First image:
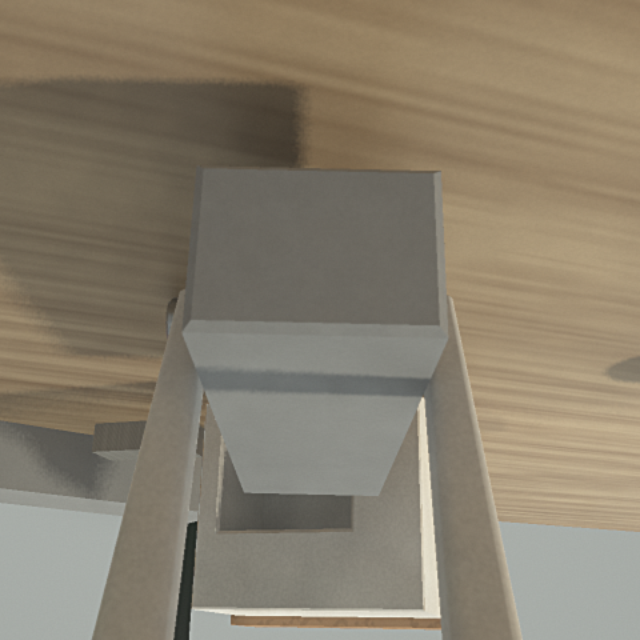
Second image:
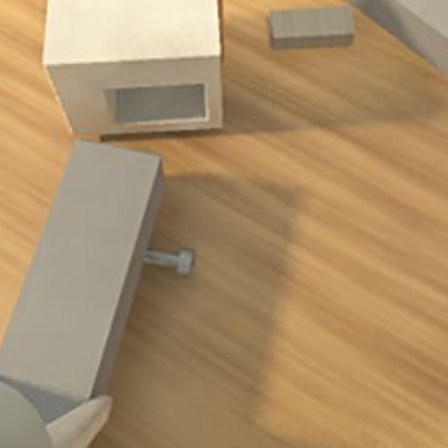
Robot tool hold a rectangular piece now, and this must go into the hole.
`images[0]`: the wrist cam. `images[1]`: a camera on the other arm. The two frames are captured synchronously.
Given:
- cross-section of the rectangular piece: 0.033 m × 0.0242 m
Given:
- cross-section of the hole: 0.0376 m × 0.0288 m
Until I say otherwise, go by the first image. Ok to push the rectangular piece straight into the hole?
Not yet. Tilt the rectangular piece's rear end 16 deg to the left, pivoting on its tip. Shift the rectangular piece 13.9 mm to the left and 2.5 mm toward the bottom of the picture. Then slide it straight in.
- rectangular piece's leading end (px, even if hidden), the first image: (312, 447)
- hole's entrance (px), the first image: (284, 476)
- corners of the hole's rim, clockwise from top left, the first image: (224, 428), (350, 422), (350, 527), (218, 530)
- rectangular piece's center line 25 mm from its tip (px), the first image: (313, 420)
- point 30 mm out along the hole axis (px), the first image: (247, 451)
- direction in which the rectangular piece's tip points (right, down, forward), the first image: [0.00, 0.38, 0.92]
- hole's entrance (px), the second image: (157, 105)
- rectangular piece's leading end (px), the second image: (123, 158)
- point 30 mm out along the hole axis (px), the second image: (158, 176)
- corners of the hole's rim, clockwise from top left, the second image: (105, 90), (203, 84), (206, 119), (115, 124)
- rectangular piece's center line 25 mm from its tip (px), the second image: (103, 219)
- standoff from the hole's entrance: 20.5 mm
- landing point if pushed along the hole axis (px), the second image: (123, 111)
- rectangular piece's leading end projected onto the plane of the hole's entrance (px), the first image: (332, 464)
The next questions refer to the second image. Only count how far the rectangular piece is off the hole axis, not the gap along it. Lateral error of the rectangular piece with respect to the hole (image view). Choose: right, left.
Left
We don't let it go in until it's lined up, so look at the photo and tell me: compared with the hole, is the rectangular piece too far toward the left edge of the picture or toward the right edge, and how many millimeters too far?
Toward the left edge, 13.4 mm
